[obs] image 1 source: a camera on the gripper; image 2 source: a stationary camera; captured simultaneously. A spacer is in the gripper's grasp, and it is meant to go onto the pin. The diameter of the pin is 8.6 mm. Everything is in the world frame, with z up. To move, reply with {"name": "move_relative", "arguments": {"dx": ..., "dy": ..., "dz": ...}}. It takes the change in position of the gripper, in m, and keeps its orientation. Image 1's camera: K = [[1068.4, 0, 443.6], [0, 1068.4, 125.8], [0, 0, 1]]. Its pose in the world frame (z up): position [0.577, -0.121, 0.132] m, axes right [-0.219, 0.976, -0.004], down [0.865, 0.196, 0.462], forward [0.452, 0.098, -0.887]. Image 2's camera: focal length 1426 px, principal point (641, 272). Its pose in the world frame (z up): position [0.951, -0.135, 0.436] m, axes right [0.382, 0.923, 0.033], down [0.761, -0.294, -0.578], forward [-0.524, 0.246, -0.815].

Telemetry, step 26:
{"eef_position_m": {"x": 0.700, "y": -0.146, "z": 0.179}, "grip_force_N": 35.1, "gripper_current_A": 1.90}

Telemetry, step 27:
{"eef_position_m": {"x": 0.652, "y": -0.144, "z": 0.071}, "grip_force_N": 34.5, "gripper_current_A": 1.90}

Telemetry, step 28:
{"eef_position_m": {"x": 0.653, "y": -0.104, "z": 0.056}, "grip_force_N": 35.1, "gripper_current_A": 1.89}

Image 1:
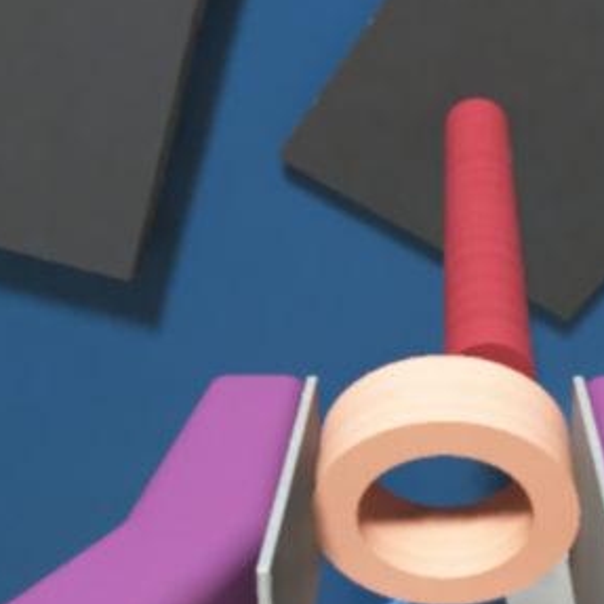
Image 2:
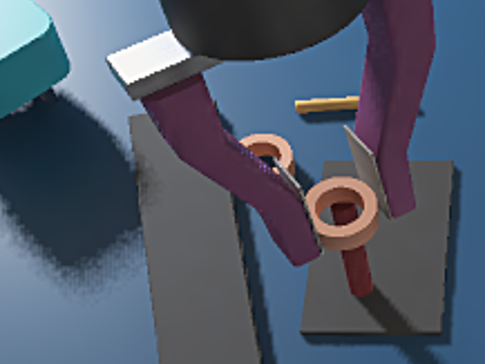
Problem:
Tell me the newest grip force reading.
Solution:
35.1 N
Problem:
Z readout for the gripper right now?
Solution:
0.056 m
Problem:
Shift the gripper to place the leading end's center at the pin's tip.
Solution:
{"name": "move_relative", "arguments": {"dx": -0.009, "dy": 0.002, "dz": -0.001}}
